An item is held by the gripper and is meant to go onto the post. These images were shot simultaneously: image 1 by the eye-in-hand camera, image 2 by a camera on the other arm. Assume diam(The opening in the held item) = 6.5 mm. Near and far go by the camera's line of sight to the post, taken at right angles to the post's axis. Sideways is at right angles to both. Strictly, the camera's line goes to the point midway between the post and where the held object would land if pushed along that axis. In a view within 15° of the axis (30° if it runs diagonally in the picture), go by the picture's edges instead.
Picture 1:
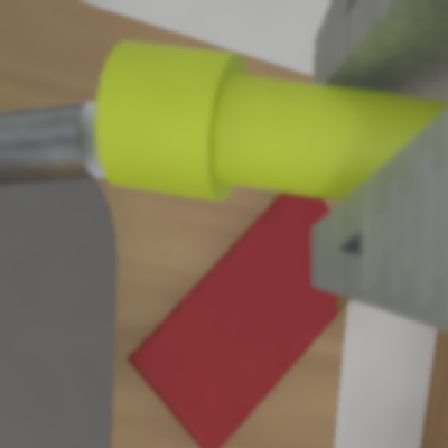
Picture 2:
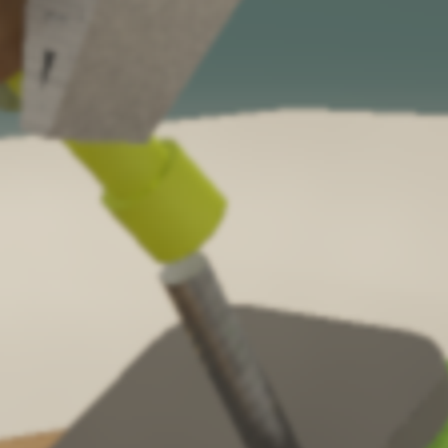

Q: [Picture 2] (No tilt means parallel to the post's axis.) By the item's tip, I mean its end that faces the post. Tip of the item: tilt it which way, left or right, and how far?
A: 14° to the left
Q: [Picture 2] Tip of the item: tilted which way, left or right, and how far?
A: 14° to the right
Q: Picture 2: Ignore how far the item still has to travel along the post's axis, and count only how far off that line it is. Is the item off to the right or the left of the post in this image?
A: The right
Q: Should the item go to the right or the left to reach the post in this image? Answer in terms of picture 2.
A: The left
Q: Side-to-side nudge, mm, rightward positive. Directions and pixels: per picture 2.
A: -3 mm
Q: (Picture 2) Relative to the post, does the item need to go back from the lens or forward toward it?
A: Forward toward the lens, 1 mm.
